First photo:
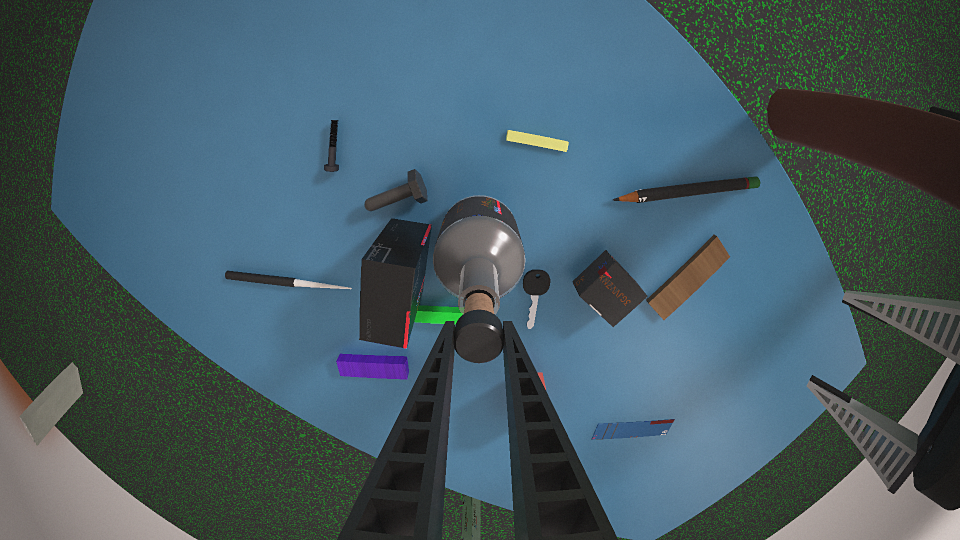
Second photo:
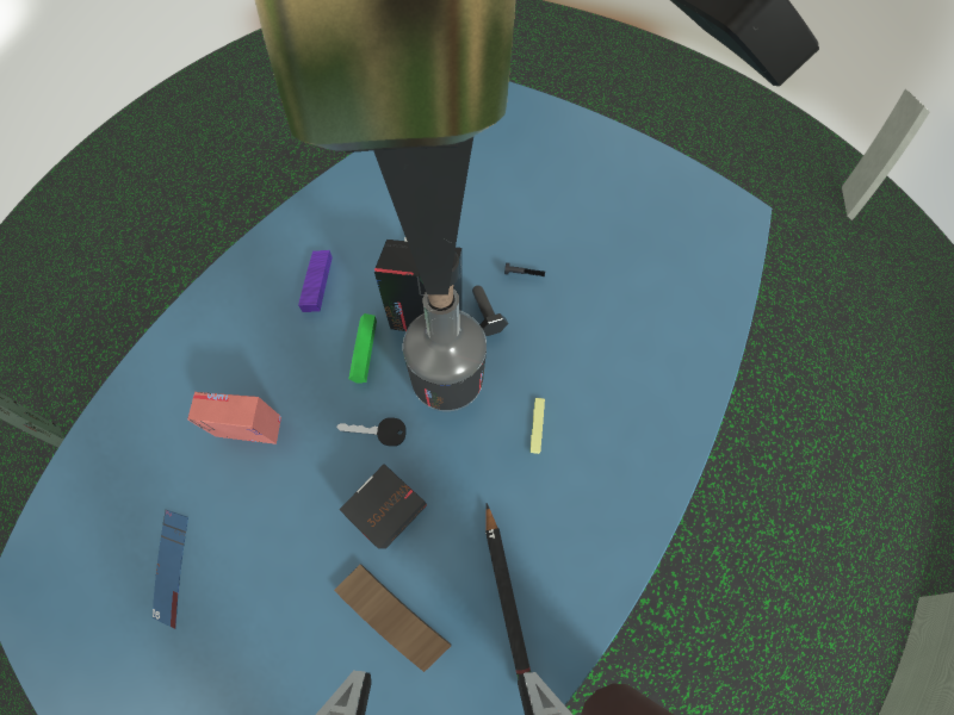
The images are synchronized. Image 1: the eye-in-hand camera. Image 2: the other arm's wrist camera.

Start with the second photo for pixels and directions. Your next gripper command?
It's lined up and straight, so slide it straight in.
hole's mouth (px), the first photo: [478, 303]
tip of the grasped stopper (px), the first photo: [478, 304]
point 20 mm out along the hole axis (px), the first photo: [478, 325]
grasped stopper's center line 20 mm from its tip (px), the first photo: [478, 327]
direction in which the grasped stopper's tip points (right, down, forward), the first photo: [0.00, -0.42, 0.91]
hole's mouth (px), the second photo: [440, 299]
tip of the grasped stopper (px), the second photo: [440, 298]
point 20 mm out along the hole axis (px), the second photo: [439, 277]
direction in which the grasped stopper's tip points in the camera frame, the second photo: [-0.02, 0.46, 0.89]
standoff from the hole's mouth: 1.2 mm
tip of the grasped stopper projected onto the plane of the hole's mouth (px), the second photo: [441, 299]
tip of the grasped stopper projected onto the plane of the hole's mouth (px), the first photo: [478, 303]
